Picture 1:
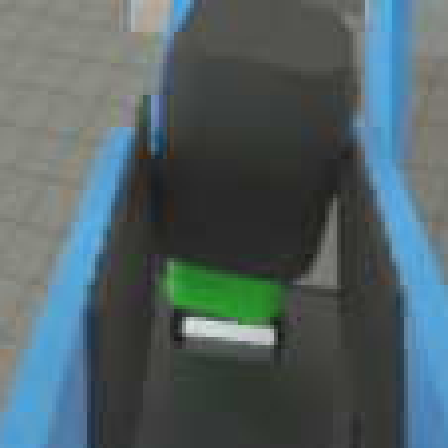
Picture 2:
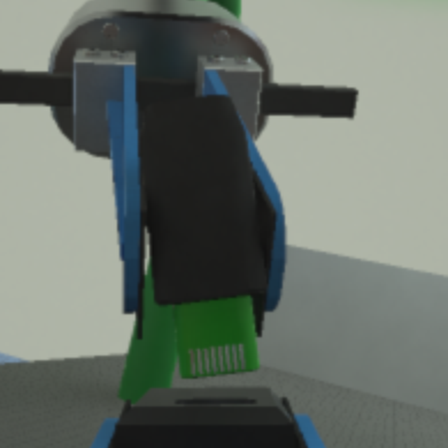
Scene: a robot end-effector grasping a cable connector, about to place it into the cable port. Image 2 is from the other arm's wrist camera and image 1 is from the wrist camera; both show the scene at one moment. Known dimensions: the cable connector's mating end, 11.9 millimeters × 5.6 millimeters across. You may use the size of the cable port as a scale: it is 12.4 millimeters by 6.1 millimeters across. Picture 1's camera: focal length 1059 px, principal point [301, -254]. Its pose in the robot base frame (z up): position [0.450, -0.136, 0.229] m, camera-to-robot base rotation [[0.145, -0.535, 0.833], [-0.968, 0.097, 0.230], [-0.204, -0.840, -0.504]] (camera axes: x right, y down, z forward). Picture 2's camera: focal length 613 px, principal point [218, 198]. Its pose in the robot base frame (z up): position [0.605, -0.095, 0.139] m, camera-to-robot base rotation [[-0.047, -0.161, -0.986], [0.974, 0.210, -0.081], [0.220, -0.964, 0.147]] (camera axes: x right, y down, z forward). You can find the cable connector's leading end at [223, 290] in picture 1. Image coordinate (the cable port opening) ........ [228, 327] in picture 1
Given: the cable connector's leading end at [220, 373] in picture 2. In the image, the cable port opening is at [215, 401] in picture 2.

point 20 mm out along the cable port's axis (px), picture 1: [225, 217]
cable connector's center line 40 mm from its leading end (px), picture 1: [267, 42]
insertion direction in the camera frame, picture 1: [-0.02, 0.83, 0.56]
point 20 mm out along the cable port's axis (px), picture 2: [214, 266]
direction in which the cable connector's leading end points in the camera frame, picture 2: [0.12, 0.97, -0.19]
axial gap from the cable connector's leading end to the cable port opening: 4.2 mm
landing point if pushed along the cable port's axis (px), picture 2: [220, 403]
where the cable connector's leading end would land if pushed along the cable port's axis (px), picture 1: [224, 311]
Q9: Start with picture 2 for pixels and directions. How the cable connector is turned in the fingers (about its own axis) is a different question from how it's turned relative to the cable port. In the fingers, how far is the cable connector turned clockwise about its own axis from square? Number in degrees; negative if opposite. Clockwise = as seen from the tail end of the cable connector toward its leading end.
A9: +12
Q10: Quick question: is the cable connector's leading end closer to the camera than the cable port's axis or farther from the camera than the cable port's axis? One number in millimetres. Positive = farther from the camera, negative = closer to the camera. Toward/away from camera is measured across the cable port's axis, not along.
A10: -1.5
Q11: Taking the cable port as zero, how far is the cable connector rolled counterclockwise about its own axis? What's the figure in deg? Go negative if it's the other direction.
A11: -2
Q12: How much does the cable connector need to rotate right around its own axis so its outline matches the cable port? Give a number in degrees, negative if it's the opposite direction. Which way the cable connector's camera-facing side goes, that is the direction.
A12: +2
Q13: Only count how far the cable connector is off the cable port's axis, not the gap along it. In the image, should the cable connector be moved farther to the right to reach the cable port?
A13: No
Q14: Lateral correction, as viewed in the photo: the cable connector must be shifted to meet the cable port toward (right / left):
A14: Left
